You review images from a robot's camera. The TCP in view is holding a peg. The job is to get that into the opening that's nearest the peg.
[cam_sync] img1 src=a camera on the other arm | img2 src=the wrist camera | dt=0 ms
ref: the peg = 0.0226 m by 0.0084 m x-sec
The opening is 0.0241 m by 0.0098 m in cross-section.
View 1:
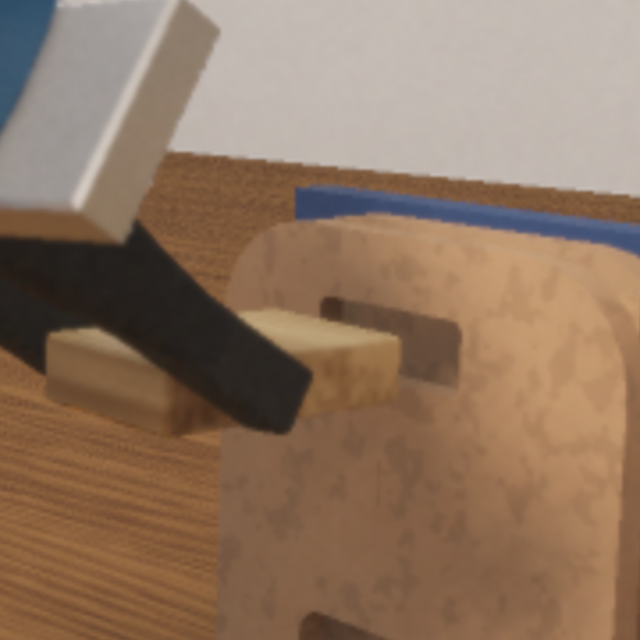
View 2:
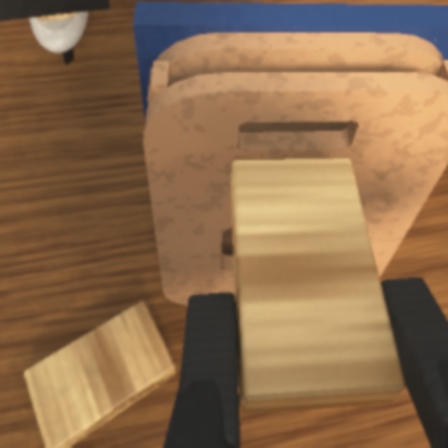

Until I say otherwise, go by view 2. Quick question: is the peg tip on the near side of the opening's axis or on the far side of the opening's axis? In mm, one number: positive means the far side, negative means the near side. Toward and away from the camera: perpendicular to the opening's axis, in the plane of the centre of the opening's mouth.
0.2
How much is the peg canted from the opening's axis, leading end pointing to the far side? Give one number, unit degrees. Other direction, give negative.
2
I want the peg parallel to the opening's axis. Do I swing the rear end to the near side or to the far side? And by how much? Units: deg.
Far side, 2°
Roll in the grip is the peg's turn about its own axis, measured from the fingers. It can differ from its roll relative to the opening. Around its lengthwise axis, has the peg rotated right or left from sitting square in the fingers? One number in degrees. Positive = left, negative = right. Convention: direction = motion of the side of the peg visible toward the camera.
-5
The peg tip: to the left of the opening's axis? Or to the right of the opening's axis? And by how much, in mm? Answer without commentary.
Left, 2.4 mm
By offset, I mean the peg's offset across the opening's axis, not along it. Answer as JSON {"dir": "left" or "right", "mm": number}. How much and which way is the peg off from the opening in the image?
{"dir": "left", "mm": 2.4}
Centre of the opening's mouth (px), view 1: (386, 345)
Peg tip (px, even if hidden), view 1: (334, 354)
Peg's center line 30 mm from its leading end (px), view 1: (154, 377)
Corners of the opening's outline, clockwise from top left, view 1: (320, 294), (462, 322), (458, 399), (317, 366)
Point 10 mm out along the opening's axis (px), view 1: (332, 354)
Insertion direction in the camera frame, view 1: [0.79, -0.09, 0.60]
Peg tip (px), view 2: (289, 169)
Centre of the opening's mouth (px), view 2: (297, 136)
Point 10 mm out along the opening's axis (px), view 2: (303, 180)
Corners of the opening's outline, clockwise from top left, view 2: (239, 122), (360, 120), (350, 148), (236, 151)
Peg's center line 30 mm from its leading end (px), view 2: (313, 341)
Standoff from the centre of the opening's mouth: 7.2 mm
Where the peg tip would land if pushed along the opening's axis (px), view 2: (285, 138)
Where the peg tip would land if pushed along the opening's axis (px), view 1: (373, 347)
